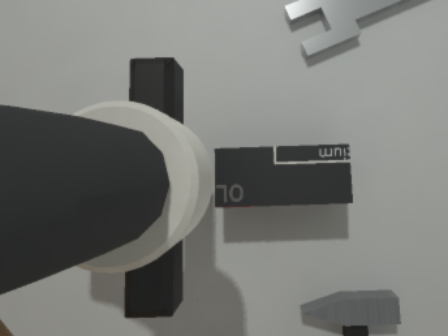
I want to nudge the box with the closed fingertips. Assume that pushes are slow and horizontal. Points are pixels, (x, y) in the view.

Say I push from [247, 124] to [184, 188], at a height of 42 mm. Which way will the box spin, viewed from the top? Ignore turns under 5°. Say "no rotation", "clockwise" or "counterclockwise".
counterclockwise
